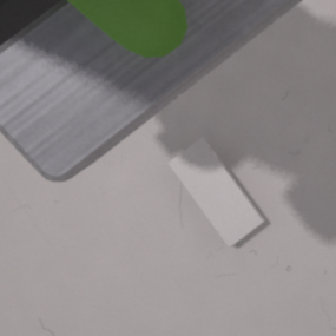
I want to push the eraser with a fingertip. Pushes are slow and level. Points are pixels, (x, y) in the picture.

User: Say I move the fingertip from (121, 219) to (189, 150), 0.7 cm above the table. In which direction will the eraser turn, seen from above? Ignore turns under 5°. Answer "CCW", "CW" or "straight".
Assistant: CW
